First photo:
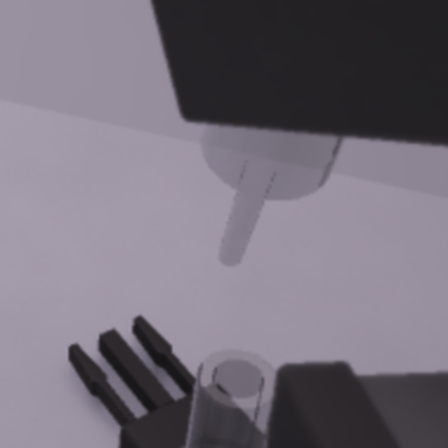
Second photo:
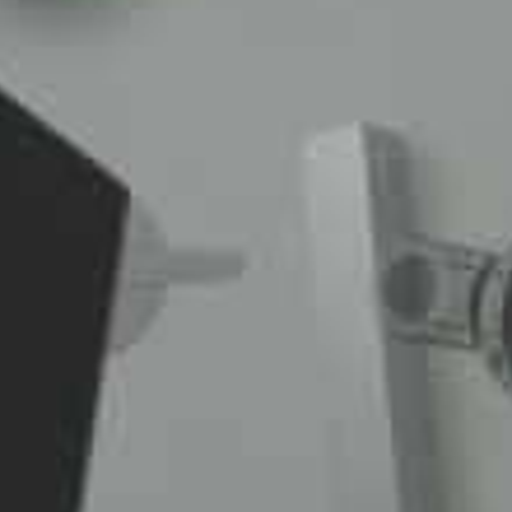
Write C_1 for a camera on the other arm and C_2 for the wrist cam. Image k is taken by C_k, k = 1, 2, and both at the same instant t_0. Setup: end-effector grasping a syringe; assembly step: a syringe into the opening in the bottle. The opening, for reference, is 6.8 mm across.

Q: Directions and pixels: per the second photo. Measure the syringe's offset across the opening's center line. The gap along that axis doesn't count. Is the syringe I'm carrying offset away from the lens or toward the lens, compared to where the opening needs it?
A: It's offset away from the lens.
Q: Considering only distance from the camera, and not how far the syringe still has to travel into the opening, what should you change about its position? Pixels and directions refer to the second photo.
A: Move it closer to the camera
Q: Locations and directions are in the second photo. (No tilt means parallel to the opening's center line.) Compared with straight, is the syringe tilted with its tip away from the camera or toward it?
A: It's tilted with its tip away from the camera.
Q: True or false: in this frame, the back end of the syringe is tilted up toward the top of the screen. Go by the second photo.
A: False
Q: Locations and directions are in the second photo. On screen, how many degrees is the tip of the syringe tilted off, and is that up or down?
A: 7°, up
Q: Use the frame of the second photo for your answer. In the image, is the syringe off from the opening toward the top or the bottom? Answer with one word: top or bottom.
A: bottom
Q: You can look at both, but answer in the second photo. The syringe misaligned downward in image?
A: Yes
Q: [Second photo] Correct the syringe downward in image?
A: No
